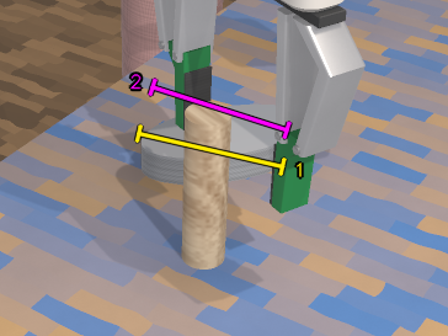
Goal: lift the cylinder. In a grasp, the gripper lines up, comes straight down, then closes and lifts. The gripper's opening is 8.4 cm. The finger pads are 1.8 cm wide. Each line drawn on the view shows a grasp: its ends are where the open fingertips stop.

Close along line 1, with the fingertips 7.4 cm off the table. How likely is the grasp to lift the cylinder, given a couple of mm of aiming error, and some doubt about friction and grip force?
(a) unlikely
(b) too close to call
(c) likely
c
